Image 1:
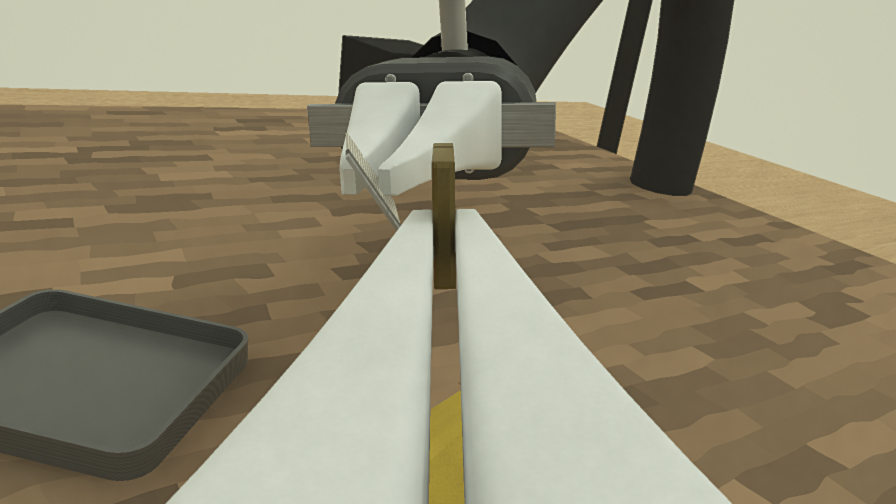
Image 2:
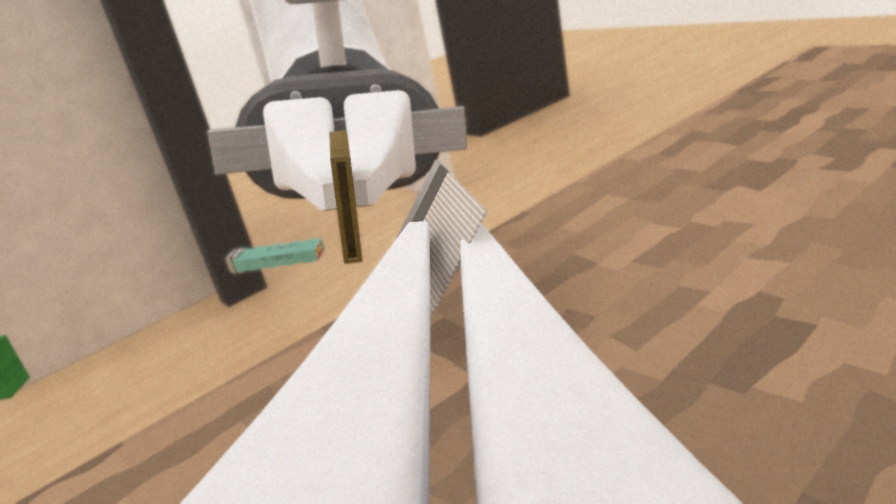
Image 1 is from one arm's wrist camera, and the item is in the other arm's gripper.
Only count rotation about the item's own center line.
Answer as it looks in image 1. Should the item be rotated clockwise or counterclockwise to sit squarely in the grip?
clockwise

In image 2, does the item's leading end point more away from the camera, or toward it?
away

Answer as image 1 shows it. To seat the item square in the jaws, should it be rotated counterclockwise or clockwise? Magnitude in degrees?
clockwise, 30 deg
